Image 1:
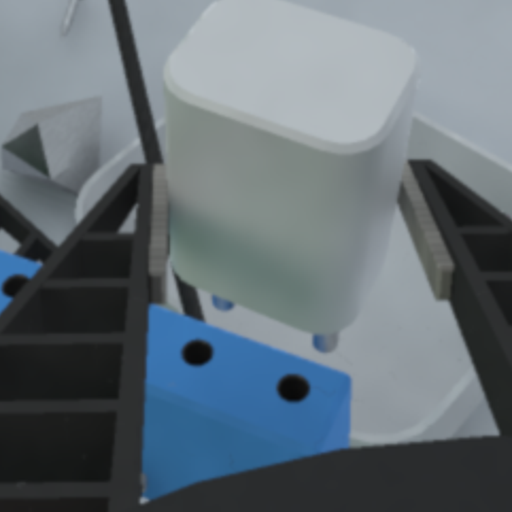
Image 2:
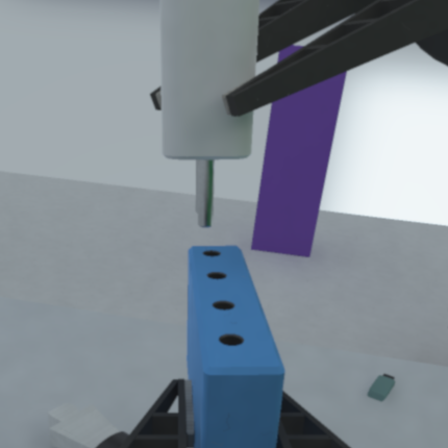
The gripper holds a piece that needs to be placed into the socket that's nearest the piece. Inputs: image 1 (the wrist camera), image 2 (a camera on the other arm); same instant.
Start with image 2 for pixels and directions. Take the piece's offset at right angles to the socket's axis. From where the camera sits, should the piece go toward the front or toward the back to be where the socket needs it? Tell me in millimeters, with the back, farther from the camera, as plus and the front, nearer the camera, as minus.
-4.4 mm
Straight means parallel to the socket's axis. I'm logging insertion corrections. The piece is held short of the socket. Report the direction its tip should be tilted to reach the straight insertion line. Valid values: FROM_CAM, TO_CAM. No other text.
FROM_CAM
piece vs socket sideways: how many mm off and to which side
3.7 mm, left
